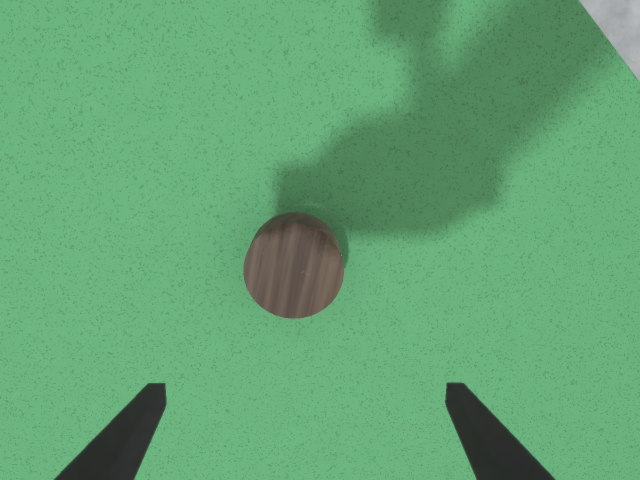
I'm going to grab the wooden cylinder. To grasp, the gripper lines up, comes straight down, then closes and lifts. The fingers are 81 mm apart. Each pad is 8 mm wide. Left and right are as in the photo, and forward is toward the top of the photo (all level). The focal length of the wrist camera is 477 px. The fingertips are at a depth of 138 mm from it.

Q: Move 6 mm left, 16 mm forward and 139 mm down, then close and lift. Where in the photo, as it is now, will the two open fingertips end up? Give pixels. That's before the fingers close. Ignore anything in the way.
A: [225, 226] and [369, 227]

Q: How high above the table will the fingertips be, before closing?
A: 21 mm

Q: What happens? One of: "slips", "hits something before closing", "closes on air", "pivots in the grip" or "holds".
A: slips

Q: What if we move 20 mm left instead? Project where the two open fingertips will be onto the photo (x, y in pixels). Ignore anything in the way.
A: [95, 393] and [377, 393]

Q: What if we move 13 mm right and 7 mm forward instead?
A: [210, 371] and [492, 370]

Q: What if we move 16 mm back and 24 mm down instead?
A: [190, 394] and [423, 394]

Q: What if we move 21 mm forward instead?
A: [158, 325] and [450, 326]
